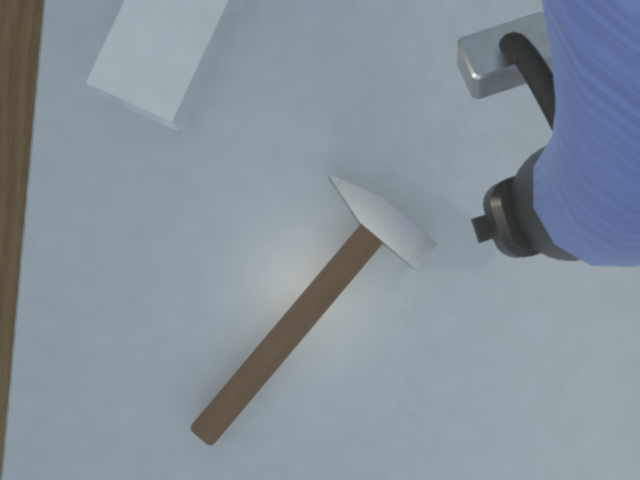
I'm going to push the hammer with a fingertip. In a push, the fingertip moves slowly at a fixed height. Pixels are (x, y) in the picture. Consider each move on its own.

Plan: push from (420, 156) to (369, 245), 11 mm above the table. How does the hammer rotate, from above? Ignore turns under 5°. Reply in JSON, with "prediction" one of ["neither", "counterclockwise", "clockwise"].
{"prediction": "neither"}

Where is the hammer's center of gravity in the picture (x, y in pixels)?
(373, 237)

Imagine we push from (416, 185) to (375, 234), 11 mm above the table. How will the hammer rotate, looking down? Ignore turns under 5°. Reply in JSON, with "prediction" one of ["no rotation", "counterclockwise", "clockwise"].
{"prediction": "no rotation"}

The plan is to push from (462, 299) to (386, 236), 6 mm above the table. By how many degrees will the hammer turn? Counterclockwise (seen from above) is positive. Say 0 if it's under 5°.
11

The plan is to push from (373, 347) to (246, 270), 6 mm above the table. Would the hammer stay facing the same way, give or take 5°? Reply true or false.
false

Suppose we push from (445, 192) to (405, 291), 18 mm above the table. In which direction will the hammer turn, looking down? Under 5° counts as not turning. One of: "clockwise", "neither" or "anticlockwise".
clockwise

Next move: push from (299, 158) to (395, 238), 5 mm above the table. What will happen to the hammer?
It slides, and turns clockwise by about 30° (seen from above).

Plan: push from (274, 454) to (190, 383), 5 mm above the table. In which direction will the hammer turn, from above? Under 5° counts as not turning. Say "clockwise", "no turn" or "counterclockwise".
clockwise

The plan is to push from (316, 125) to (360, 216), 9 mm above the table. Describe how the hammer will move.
It slides, and turns counterclockwise by about 25° (seen from above).

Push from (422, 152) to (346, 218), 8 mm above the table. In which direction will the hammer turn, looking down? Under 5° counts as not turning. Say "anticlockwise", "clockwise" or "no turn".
anticlockwise

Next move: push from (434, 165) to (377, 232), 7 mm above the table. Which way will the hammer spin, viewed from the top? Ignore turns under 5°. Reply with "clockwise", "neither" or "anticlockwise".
neither
